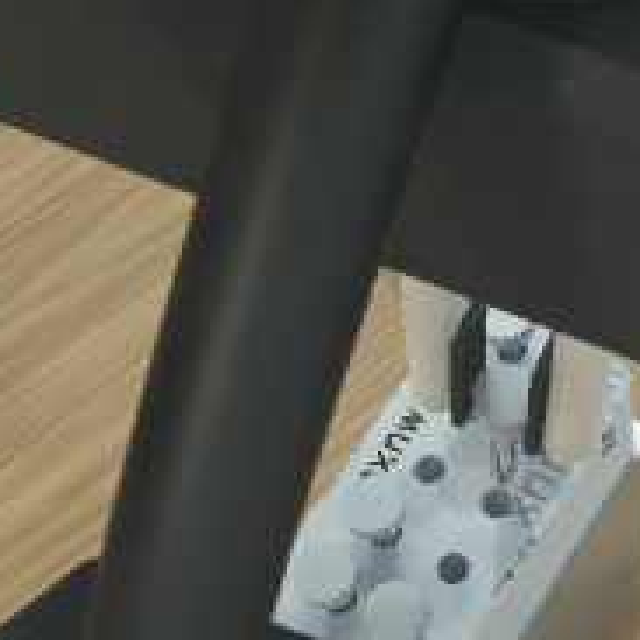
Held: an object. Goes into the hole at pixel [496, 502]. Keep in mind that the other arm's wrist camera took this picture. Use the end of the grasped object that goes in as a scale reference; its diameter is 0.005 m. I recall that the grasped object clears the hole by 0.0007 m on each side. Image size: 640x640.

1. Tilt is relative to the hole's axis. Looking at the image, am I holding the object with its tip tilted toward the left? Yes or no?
Yes
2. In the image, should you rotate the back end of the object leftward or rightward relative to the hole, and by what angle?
Leftward, 7°
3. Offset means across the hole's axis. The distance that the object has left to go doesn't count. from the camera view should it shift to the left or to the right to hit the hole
to the left
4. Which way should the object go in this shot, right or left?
It should go left.
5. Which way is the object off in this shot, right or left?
It's off to the right.
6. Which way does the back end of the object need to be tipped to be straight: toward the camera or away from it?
The back end needs to be tipped away from the camera.
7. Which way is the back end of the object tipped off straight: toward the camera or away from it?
The back end is tipped toward the camera.
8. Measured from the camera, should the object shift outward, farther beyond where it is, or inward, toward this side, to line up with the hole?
Inward
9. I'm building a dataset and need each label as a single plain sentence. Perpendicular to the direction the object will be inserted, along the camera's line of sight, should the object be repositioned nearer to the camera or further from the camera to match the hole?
It should be repositioned nearer to the camera.
